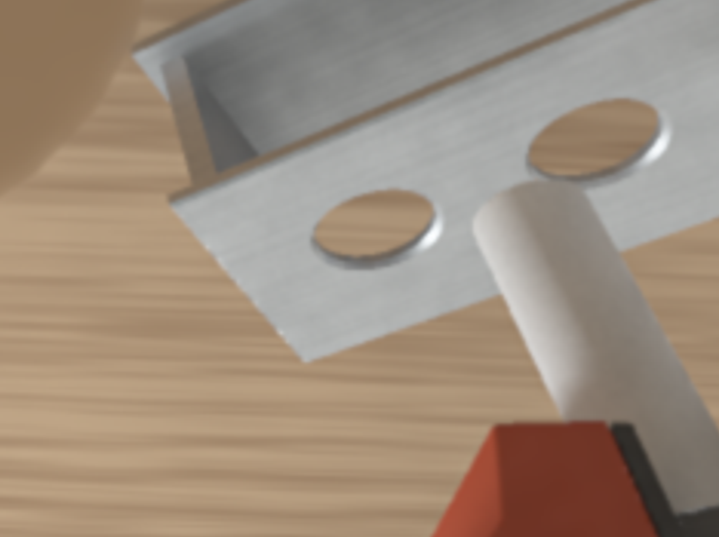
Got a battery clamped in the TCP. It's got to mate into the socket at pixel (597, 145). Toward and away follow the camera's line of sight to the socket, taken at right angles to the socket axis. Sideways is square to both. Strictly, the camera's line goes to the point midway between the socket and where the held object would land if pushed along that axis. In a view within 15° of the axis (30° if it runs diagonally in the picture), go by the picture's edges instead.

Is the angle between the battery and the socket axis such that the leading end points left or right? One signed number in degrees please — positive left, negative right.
1
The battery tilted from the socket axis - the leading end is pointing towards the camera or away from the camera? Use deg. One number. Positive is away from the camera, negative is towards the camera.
-2
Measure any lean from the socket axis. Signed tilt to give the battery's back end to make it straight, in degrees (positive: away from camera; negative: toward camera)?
-2°
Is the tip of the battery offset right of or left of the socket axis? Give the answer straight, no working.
Left
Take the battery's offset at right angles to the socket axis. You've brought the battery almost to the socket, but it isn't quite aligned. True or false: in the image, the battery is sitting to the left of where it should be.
True
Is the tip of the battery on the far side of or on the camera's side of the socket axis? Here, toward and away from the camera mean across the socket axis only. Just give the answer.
Camera's side
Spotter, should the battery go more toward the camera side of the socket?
No
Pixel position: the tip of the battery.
x=527, y=211
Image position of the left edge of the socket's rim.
x=533, y=169
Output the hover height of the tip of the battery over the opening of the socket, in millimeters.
11.9 mm
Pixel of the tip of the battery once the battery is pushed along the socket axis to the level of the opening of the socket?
x=484, y=121
